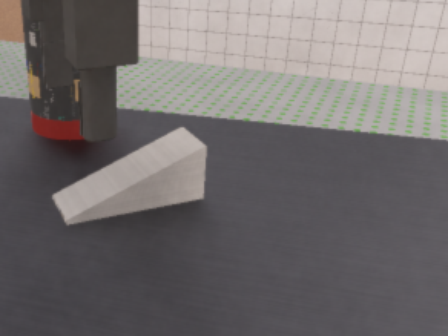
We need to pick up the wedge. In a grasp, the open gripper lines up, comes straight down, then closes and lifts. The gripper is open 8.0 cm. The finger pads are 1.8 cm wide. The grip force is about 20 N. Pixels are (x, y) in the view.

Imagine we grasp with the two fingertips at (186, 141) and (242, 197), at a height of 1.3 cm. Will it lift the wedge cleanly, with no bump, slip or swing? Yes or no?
No
